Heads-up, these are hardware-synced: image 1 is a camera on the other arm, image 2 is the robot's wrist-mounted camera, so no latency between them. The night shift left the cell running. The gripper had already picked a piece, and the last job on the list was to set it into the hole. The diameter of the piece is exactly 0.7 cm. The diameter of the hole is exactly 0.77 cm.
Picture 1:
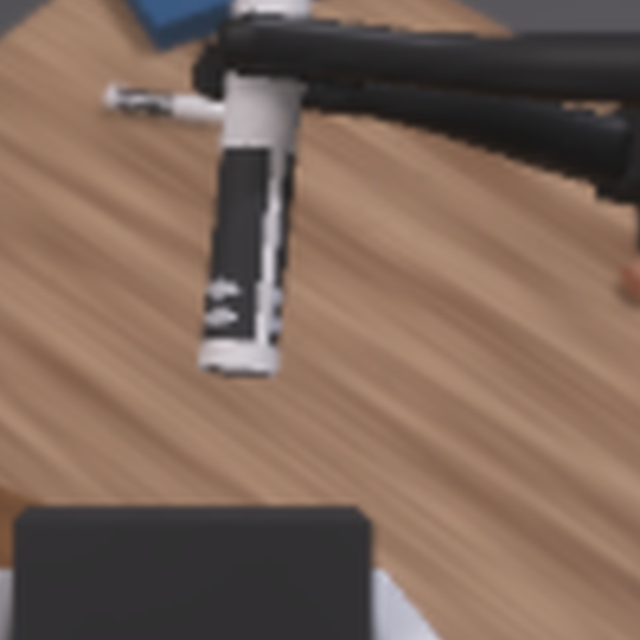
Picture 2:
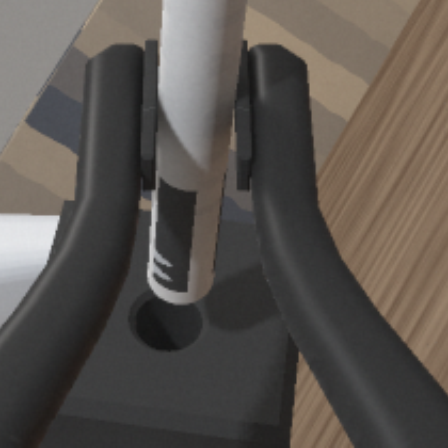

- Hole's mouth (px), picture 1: [205, 504]
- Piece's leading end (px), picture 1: [237, 372]
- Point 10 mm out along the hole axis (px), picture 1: [205, 392]
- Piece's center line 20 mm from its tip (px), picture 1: [258, 159]
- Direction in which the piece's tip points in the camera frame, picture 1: [-0.10, 0.99, -0.01]
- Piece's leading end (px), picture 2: [180, 274]
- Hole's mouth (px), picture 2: [168, 318]
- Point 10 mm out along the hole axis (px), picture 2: [169, 262]
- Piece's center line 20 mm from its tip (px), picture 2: [190, 162]
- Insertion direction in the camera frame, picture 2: [-0.02, 0.78, 0.62]
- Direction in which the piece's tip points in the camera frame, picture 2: [-0.06, 0.71, 0.70]
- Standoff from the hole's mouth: 11.9 mm
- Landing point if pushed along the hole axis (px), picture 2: [178, 342]
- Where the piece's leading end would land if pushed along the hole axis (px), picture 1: [237, 504]
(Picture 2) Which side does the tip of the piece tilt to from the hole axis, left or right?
Left
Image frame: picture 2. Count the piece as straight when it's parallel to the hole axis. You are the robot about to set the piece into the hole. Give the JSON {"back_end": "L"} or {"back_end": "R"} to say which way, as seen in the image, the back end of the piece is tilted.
{"back_end": "R"}
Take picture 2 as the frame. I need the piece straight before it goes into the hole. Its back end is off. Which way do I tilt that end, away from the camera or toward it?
Away from the camera.
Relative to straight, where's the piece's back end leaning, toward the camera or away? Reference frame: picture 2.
It's leaning toward the camera.
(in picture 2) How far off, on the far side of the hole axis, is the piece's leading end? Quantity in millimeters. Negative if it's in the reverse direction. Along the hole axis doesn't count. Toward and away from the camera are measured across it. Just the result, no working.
-3.1
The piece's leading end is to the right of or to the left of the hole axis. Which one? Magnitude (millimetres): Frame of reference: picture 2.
1.2 mm right
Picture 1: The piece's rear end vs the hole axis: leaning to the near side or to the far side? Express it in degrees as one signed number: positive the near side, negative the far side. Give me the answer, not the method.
-3
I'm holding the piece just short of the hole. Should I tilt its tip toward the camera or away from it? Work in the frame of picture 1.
Away from the camera.
